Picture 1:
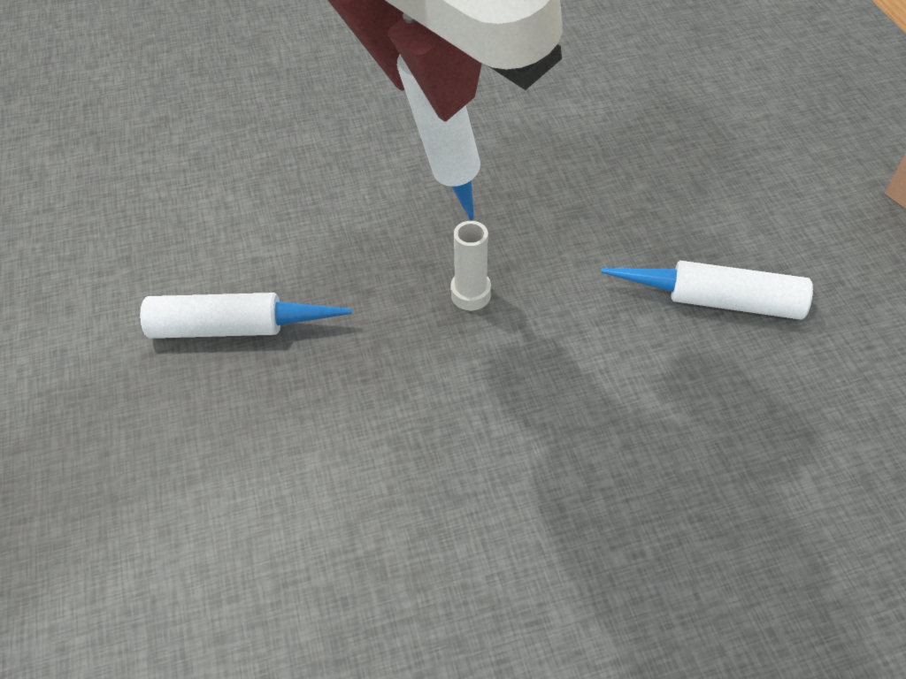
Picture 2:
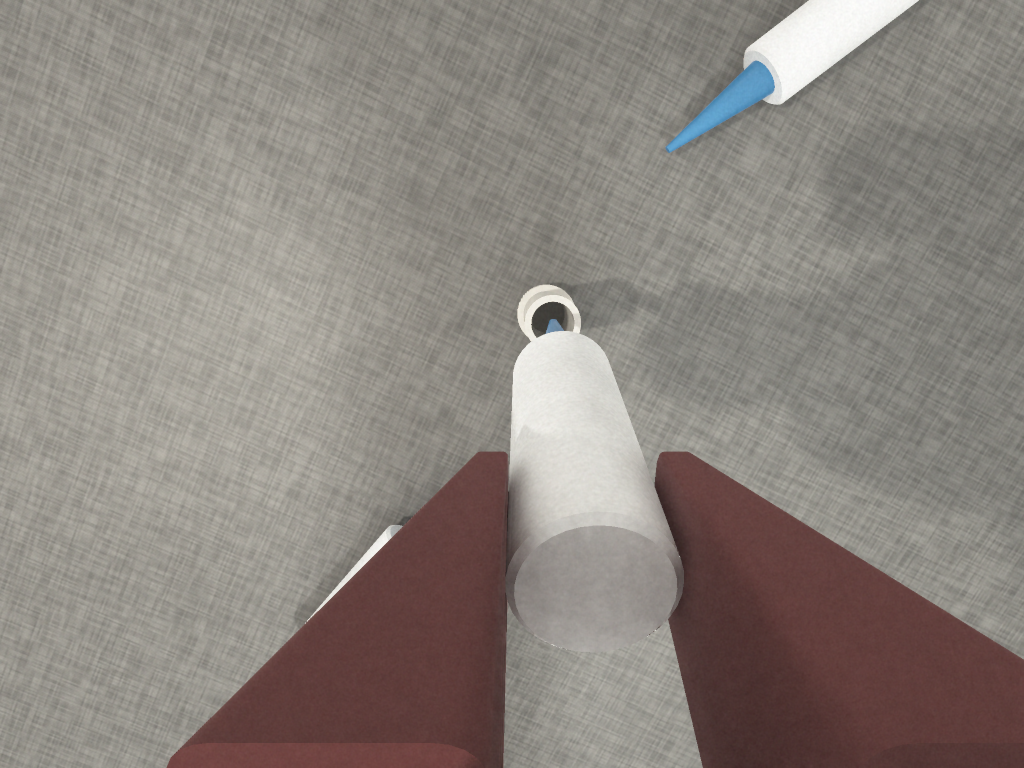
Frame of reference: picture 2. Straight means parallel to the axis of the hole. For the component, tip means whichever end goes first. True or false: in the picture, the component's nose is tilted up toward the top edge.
True
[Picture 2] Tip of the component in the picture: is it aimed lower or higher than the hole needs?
higher
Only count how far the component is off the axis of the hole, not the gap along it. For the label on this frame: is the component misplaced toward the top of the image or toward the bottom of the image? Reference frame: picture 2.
Top
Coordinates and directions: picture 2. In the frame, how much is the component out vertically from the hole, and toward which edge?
0.9 mm, toward the top edge
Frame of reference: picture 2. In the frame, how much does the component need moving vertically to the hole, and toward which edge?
0.9 mm, toward the bottom edge
